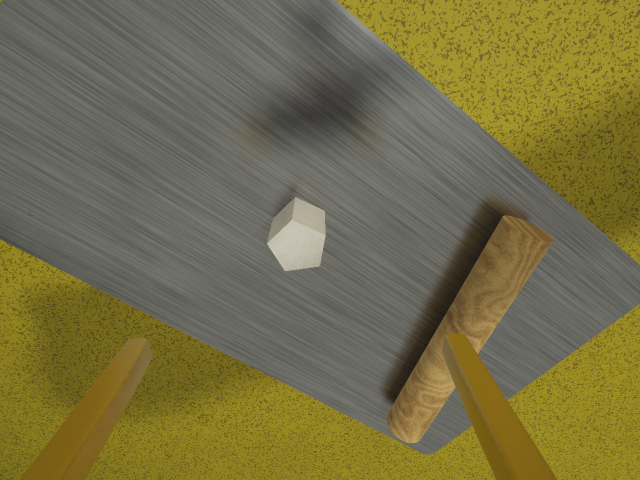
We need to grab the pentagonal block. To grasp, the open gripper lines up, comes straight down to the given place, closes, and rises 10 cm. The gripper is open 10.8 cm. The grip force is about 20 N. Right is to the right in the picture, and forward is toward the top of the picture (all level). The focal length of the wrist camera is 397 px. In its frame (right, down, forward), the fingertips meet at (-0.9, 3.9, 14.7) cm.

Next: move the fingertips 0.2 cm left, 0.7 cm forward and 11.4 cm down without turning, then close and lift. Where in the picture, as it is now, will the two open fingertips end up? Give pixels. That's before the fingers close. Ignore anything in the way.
(214, 208) and (390, 205)

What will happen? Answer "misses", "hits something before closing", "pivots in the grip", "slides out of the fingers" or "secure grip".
slides out of the fingers

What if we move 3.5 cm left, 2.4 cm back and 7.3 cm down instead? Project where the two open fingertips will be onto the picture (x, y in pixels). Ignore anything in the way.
(145, 288) and (337, 285)

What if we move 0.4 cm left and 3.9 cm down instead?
(174, 287) and (410, 283)

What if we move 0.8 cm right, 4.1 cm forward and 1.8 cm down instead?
(169, 226) and (469, 222)

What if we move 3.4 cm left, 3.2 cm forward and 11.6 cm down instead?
(155, 167) and (338, 164)
